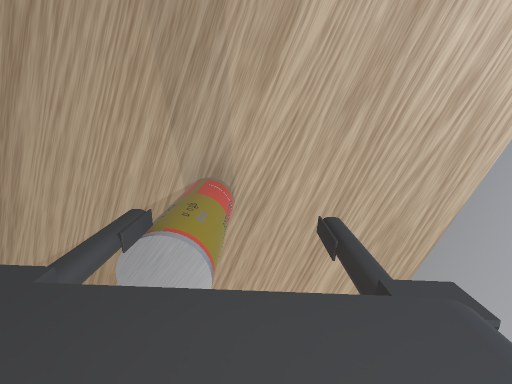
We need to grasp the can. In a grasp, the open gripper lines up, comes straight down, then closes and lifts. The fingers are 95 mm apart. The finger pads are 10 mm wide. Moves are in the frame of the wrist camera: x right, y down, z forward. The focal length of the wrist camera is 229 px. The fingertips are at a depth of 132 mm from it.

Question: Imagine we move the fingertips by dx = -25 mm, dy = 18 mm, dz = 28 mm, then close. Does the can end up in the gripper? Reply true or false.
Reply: true

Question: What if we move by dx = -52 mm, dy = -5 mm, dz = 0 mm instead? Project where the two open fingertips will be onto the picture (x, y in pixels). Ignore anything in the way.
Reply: (62, 207) and (227, 214)

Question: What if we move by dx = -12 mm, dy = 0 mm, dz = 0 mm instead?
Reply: (132, 217) and (297, 223)

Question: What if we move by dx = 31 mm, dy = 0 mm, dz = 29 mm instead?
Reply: (215, 212) and (351, 218)

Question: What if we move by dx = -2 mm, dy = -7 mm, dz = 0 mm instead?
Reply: (148, 205) and (313, 212)

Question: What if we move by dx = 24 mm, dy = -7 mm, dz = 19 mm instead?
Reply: (201, 203) and (345, 209)

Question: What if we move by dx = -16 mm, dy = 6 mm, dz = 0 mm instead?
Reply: (125, 228) and (290, 234)

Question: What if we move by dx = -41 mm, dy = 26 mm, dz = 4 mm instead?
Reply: (87, 260) and (247, 266)
